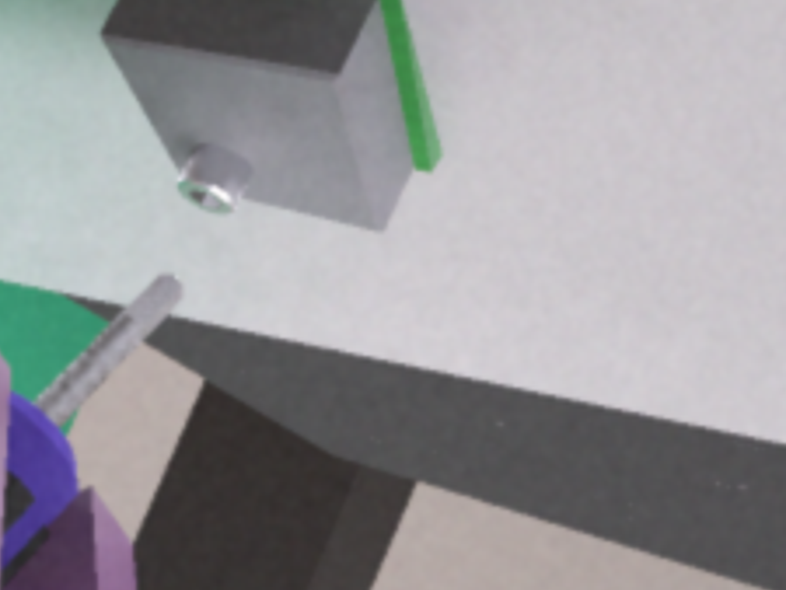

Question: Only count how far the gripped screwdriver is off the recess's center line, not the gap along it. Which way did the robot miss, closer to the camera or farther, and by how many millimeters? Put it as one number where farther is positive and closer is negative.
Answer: -9.7 mm

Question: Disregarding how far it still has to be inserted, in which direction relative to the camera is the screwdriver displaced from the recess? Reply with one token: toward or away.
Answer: toward

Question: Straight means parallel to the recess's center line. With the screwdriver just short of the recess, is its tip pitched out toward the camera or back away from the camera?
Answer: Back away from the camera

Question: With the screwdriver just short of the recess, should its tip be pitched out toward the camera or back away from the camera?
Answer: Out toward the camera

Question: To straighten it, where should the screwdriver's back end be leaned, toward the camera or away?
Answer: It should be leaned away from the camera.

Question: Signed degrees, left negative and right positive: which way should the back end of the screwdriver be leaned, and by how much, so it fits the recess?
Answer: +16°

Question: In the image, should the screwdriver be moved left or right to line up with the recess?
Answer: Left

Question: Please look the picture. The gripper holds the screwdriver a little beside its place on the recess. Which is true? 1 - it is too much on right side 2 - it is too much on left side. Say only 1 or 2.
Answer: 1

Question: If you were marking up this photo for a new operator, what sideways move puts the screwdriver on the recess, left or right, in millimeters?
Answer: Left, 1.3 mm
